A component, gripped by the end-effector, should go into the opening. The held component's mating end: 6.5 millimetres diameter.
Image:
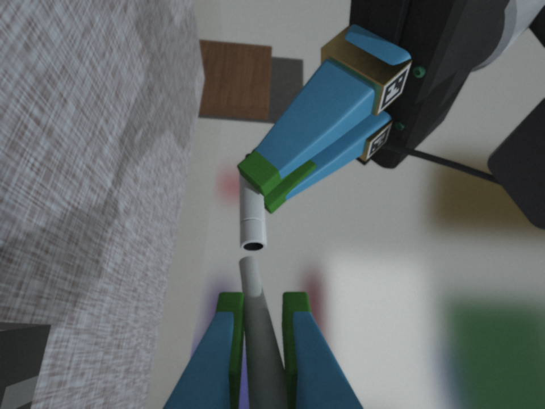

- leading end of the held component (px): [247, 260]
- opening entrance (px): [253, 246]
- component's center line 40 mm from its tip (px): [268, 385]
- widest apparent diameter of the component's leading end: 18 px
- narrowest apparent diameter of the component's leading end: 9 px

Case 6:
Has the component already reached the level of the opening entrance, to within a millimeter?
no
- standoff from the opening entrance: 6 mm
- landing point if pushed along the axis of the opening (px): [247, 244]
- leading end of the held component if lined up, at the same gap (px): [254, 262]
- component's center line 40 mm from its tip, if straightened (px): [251, 390]

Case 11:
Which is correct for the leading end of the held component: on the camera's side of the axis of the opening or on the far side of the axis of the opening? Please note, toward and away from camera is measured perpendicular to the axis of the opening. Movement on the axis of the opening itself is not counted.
camera's side

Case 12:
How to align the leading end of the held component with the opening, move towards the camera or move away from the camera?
away

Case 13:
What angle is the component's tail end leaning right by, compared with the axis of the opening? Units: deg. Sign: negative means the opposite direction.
+7

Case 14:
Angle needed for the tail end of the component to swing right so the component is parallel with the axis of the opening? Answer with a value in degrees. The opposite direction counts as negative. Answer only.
-7

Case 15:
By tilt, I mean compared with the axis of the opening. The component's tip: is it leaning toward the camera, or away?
away

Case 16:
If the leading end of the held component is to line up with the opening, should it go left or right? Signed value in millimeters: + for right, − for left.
+2

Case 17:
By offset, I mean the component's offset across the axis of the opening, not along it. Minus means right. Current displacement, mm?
2 mm
